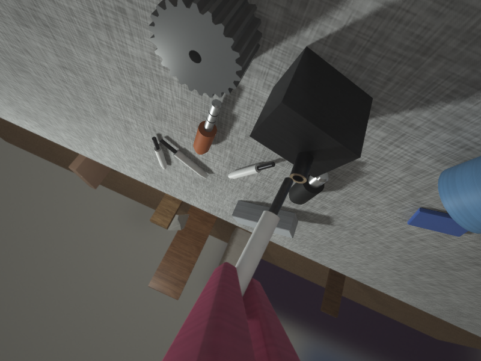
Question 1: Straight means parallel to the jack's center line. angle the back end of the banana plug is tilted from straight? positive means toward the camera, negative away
-3°

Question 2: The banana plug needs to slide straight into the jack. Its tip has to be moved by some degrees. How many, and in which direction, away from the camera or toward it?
3 degrees, away from the camera.

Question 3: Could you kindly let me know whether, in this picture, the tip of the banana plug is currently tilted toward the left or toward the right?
The tip is tilted toward the right.

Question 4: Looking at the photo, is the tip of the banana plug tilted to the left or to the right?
To the right.

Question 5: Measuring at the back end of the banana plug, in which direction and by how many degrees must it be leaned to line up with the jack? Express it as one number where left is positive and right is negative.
-6°

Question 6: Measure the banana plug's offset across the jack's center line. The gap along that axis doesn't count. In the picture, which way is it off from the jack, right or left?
left
